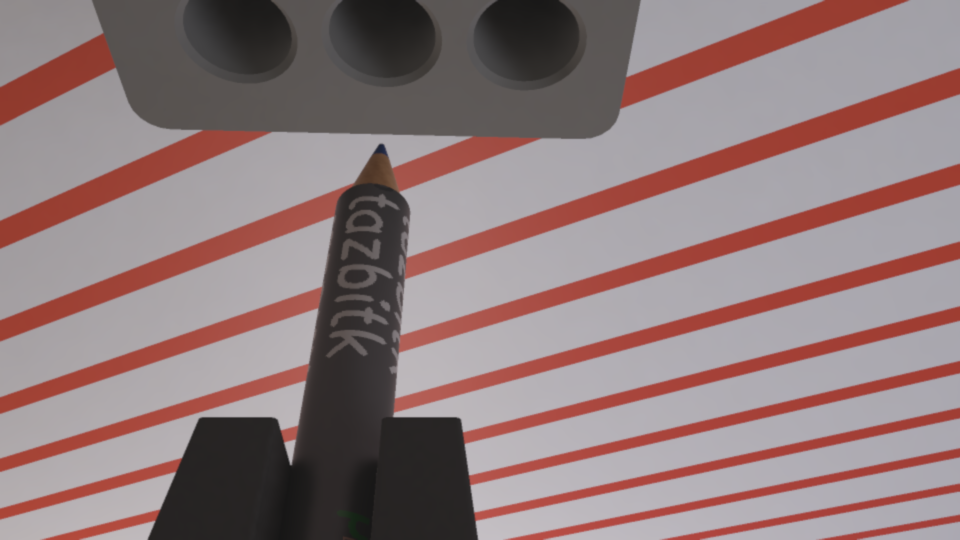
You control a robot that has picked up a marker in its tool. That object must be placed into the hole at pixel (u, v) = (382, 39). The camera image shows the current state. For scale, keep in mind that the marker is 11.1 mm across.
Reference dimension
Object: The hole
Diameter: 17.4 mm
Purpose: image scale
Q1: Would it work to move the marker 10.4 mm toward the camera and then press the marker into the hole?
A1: No. Tilt the marker's rear end 4.8 deg away from the camera, pivoting on its leading end. Then make that move, and slide it straight in.

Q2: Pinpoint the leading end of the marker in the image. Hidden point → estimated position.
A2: (381, 146)

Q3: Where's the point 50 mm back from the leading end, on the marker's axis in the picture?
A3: (349, 398)

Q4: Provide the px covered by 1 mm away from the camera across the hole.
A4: 5.1

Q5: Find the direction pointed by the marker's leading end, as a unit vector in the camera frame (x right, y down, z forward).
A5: [0.00, -0.71, 0.70]

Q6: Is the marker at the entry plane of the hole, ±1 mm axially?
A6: no

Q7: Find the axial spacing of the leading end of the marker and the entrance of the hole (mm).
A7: 14.0 mm

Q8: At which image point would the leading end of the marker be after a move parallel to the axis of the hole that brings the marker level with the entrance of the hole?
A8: (387, 90)
